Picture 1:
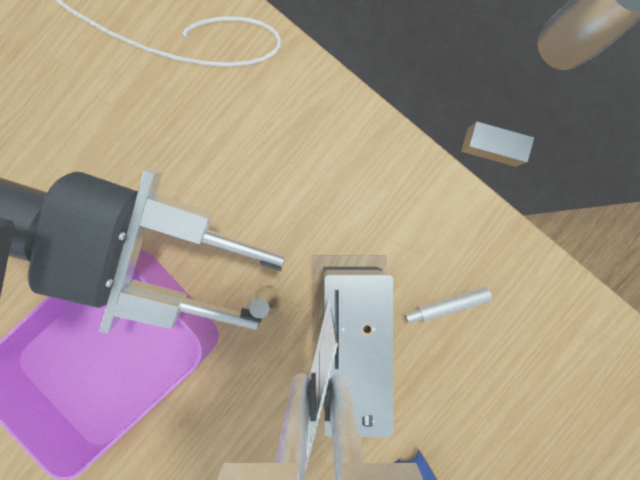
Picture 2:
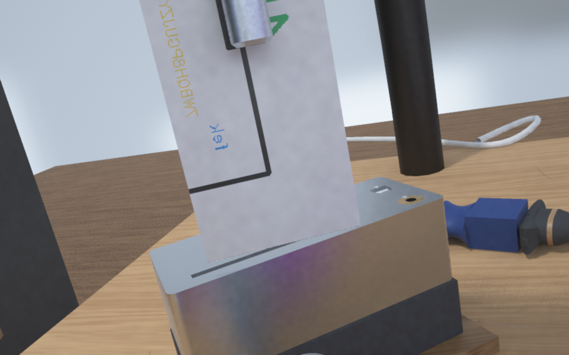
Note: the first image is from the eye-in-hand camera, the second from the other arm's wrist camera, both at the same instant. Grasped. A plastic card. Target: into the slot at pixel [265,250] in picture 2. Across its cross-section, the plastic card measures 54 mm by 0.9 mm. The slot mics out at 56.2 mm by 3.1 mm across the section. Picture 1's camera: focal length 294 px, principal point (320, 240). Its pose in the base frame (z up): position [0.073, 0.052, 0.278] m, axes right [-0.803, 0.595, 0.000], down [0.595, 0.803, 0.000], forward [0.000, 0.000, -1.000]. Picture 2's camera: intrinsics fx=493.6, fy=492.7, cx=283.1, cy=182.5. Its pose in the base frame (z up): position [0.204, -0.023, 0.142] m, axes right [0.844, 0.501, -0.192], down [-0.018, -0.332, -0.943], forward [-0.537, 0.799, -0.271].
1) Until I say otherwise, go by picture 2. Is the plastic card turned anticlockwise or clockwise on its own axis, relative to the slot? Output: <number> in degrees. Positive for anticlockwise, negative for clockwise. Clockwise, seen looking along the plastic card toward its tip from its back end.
-14
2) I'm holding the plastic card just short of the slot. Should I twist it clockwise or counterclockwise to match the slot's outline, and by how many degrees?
Counterclockwise, 14 degrees.
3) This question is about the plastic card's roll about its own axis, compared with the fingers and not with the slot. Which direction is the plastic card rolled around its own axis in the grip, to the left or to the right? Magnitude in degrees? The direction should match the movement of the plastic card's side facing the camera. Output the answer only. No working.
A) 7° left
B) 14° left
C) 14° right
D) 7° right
B
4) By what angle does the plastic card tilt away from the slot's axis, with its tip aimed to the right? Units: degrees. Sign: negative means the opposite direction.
0
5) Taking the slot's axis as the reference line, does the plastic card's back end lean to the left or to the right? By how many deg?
0°
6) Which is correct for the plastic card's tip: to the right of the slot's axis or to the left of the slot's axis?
Right
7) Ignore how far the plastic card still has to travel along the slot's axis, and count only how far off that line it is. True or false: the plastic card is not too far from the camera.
True
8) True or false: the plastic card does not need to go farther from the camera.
False
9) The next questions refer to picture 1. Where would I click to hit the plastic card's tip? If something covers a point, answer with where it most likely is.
(320, 337)
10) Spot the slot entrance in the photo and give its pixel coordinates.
(336, 329)
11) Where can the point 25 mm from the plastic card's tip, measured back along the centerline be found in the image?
(320, 351)
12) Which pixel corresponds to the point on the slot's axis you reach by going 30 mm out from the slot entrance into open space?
(339, 344)
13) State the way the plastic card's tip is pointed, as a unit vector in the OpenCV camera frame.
[0.00, 0.00, 1.00]
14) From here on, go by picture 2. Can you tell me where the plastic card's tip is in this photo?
(285, 243)
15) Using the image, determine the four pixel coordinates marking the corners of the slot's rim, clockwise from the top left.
(190, 275), (331, 226), (334, 228), (192, 278)
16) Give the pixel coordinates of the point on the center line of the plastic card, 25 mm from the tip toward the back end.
(270, 174)
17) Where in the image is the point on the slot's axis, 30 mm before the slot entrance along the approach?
(248, 172)
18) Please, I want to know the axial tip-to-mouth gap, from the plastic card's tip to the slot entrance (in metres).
0.005
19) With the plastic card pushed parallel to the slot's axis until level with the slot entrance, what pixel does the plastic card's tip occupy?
(288, 257)
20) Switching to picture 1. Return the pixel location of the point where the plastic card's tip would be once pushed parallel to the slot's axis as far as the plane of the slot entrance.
(320, 335)
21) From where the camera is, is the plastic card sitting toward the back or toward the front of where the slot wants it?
back
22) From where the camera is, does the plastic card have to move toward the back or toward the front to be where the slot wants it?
front
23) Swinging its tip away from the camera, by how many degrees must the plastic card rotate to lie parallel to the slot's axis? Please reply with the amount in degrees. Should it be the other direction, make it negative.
0
